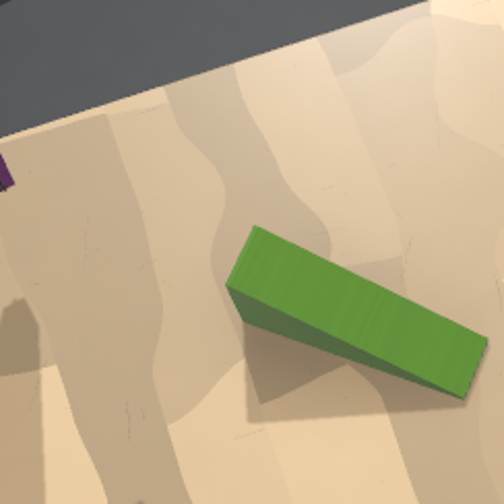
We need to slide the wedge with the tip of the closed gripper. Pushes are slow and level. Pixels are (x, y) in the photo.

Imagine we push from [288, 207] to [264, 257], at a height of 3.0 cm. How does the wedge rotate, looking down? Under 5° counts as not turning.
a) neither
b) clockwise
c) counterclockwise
c
